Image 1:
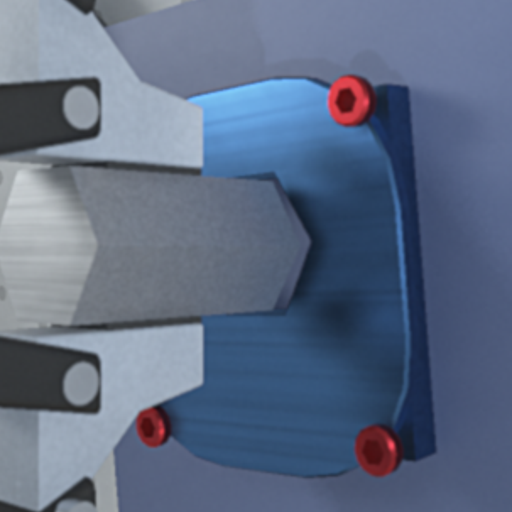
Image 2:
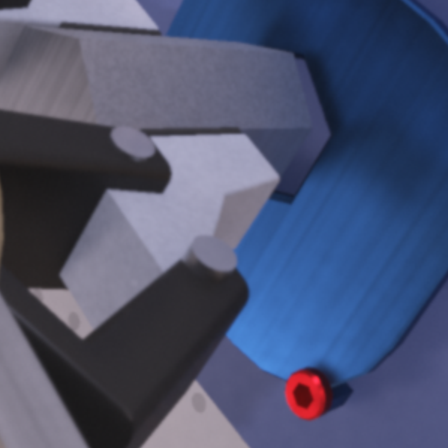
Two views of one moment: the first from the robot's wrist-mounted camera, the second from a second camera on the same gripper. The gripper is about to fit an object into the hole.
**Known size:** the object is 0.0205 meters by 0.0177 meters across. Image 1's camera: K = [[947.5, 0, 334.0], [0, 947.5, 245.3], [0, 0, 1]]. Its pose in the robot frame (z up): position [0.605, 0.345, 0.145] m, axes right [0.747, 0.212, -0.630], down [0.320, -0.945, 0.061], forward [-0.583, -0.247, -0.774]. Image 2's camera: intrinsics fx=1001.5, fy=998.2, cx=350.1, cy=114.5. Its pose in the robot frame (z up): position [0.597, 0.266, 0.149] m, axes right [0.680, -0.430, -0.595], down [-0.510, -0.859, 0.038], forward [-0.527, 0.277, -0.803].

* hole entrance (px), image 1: (250, 245)
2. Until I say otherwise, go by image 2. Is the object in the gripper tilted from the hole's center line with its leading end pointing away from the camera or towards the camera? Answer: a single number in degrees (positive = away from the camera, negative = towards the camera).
-2.6
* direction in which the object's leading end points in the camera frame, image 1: [0.63, 0.00, 0.77]
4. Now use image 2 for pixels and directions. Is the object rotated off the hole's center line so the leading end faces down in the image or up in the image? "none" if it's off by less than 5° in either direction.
none
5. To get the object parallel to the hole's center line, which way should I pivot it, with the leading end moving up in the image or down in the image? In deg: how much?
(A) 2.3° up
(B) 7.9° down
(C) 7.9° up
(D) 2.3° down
A
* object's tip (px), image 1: (246, 245)
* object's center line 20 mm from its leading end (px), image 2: (137, 112)
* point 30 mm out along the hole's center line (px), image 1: (76, 260)
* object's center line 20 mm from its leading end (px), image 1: (133, 245)
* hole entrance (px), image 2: (264, 123)
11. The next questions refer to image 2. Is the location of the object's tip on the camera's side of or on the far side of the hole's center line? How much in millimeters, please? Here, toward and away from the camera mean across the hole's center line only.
1 mm to the camera's side
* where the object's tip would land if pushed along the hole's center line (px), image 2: (270, 112)
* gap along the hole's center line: 3 mm
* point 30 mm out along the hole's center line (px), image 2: (87, 135)
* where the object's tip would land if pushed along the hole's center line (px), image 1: (259, 244)
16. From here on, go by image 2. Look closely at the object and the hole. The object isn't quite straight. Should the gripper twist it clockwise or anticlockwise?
anticlockwise
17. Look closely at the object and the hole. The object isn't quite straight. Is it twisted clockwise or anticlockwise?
clockwise
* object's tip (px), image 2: (256, 113)
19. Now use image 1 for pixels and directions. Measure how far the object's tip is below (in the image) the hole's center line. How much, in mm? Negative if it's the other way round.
0
